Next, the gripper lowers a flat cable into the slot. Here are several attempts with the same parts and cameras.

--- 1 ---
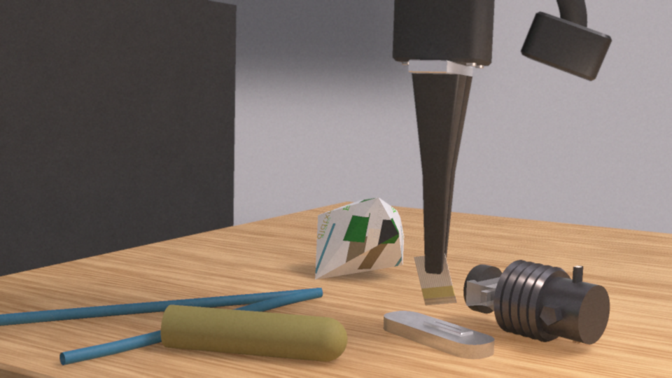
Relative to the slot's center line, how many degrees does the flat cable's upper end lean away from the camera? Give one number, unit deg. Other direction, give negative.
1

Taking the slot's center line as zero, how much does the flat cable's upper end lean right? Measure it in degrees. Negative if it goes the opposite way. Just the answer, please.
-16

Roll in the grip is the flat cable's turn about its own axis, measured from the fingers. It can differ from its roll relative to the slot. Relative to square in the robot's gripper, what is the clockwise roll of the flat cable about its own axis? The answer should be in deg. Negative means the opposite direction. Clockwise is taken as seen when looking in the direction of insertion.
19

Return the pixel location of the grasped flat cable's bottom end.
(440, 304)

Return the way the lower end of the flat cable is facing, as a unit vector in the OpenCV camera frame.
[0.24, 0.97, 0.07]

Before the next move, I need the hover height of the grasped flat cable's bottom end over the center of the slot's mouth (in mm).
11.6 mm

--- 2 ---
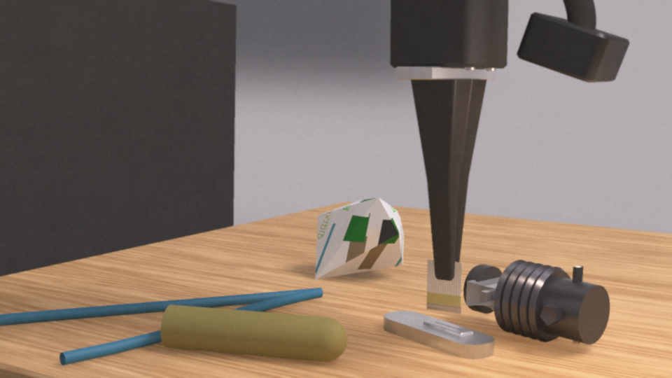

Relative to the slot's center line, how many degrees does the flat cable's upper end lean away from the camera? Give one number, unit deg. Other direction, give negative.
-1

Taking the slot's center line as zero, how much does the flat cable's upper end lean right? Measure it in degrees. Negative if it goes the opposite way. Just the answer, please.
-1

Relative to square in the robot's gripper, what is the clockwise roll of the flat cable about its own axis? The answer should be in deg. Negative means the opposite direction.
0

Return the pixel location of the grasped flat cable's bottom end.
(443, 311)

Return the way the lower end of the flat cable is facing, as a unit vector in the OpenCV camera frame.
[0.00, 0.99, 0.13]

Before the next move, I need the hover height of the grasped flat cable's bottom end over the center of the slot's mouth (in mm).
8.9 mm

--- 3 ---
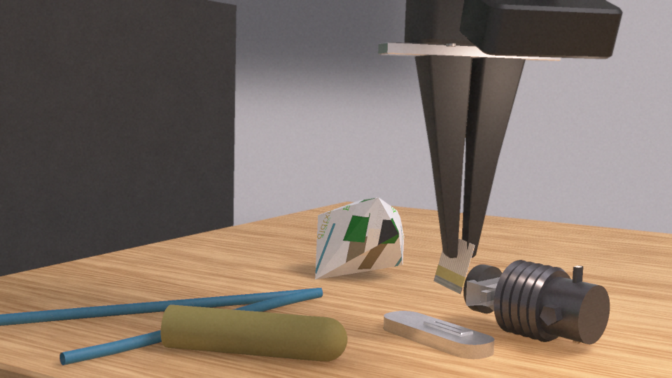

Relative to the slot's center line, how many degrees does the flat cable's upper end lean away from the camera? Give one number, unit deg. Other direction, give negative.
-1

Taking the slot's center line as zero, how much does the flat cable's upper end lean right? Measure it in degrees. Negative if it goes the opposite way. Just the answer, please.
13

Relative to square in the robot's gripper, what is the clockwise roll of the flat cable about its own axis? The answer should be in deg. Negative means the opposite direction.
-30

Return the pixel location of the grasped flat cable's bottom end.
(446, 287)

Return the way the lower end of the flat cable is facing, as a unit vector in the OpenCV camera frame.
[-0.25, 0.96, 0.16]

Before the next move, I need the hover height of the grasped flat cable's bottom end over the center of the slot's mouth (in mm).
21.4 mm

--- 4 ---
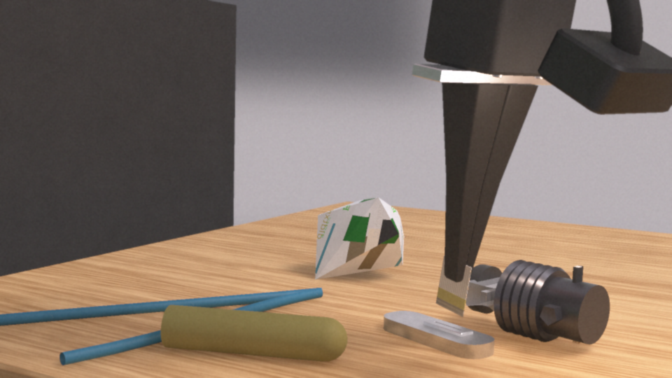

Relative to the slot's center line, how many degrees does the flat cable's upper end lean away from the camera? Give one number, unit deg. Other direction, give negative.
-7

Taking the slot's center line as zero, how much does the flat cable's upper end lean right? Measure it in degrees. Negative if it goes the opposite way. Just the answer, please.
7

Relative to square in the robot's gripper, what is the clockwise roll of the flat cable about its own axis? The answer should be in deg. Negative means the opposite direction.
0

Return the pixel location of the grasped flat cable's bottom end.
(449, 310)

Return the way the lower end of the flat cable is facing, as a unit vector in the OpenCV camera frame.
[-0.13, 0.96, 0.24]

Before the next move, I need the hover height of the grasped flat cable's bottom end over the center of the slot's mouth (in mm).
10.4 mm

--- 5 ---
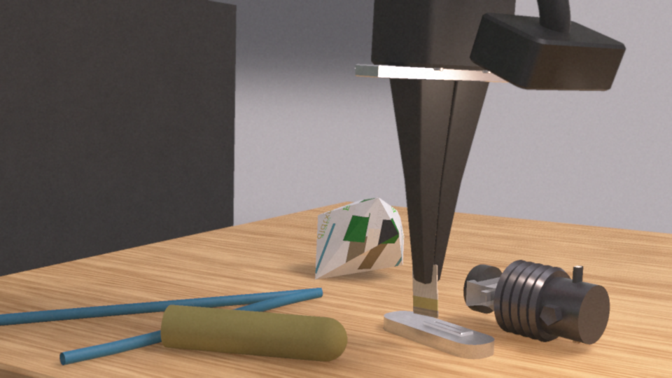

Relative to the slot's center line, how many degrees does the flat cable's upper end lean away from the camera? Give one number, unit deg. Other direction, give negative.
4

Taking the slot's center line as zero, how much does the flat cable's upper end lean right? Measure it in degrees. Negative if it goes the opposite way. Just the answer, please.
-4

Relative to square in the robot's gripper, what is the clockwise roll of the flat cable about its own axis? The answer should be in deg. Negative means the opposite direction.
0

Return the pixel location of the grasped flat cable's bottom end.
(425, 315)

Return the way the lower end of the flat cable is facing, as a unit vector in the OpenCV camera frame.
[0.03, 1.00, 0.04]

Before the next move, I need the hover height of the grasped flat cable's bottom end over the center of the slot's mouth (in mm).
8.4 mm

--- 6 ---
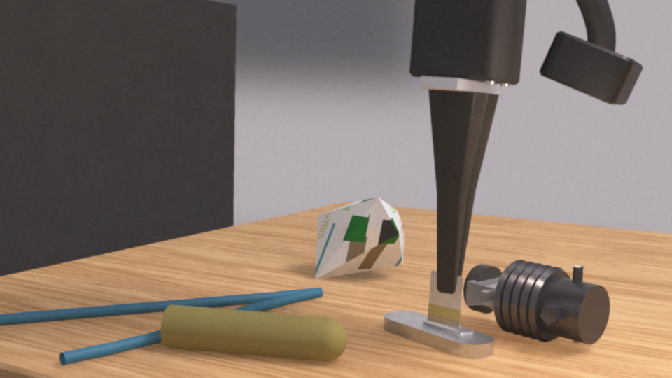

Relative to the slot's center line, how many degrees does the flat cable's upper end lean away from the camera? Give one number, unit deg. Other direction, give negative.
1

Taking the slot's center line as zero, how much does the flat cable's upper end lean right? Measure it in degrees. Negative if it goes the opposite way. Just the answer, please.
2

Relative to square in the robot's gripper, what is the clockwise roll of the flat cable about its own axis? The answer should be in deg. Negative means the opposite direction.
13

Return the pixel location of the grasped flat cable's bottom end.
(443, 324)

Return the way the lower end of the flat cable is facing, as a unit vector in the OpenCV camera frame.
[-0.07, 0.99, 0.11]

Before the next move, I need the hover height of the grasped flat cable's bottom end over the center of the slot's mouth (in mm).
2.4 mm
